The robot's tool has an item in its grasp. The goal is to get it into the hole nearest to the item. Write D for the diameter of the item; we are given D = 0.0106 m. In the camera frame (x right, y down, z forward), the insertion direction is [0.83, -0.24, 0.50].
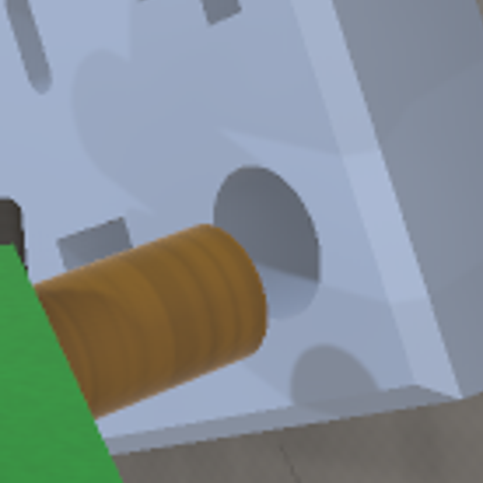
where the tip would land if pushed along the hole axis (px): (302, 264)
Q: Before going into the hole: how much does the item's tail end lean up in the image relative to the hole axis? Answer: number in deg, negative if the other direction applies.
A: -2
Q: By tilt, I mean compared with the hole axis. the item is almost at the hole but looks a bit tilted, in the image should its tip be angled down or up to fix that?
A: its tip should be angled down.
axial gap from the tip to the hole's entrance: 8.4 mm
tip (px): (219, 292)
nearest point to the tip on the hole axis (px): (182, 270)
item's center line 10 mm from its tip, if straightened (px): (113, 327)
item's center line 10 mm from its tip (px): (114, 332)
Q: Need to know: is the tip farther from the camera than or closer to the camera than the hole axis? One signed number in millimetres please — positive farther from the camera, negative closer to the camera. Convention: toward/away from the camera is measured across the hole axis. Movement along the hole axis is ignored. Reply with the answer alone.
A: -3.5
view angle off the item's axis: 54°
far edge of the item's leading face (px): (180, 304)
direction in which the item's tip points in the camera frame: [0.83, -0.28, 0.49]
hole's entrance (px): (265, 243)
